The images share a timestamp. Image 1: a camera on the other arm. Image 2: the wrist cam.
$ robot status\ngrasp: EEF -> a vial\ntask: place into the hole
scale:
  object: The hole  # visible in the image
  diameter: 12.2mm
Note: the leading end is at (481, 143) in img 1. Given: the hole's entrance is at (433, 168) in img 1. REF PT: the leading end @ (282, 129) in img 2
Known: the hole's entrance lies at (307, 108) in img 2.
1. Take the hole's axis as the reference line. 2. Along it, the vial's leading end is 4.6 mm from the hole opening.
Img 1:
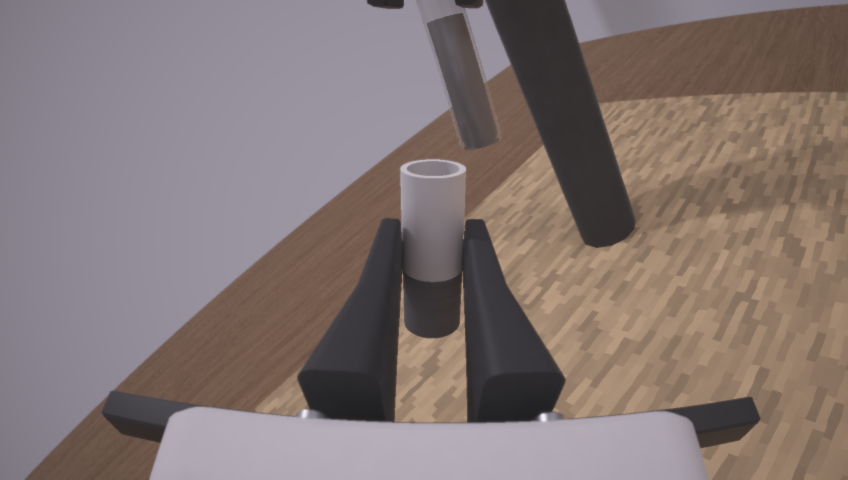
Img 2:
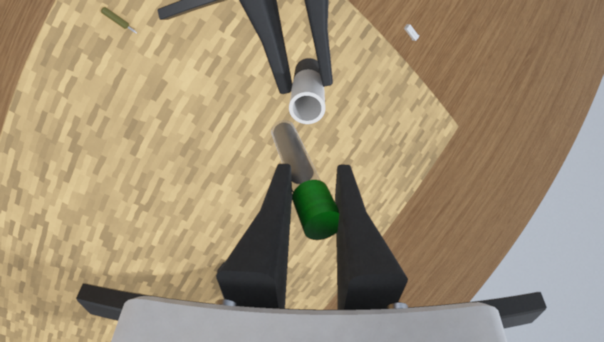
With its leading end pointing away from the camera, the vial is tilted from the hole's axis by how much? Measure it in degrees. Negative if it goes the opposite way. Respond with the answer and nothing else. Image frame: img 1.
-2
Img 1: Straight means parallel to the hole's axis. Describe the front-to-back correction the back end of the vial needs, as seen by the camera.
Leaning toward the camera
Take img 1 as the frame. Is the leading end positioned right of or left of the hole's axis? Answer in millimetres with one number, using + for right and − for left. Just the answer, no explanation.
11.2
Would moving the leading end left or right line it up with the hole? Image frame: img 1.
left
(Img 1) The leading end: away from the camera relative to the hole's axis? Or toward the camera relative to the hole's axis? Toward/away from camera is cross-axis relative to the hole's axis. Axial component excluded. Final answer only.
away
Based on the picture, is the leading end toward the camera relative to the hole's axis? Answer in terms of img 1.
no
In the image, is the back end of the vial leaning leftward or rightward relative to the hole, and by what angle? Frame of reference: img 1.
Leftward, 17°
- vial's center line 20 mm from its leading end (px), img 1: (458, 62)
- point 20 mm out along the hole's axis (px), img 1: (433, 80)
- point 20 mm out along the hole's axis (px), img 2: (305, 134)
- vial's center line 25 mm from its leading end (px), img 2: (297, 164)
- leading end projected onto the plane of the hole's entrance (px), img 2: (283, 123)
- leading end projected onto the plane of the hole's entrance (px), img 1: (481, 162)
